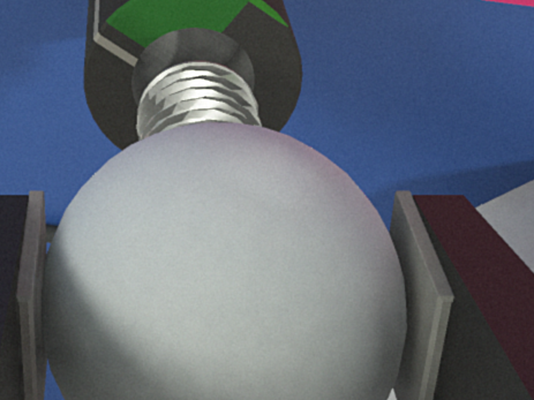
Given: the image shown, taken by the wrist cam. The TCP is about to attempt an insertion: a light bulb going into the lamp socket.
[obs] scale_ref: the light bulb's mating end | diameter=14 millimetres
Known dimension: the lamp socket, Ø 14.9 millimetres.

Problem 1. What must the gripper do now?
It's lined up and straight, so push it straight in.
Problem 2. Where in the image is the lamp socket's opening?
(192, 82)
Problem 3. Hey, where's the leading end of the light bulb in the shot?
(196, 110)
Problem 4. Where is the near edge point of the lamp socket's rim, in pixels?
(186, 28)
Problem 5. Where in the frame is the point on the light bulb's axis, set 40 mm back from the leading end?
(228, 369)
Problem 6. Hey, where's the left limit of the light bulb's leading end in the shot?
(138, 117)
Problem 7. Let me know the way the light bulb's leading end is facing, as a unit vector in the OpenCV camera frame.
[0.00, -0.46, 0.89]
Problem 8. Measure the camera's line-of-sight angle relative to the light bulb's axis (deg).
31.5°
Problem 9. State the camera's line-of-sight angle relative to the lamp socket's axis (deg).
30.0°
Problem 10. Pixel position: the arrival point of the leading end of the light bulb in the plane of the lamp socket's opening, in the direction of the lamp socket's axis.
(193, 81)
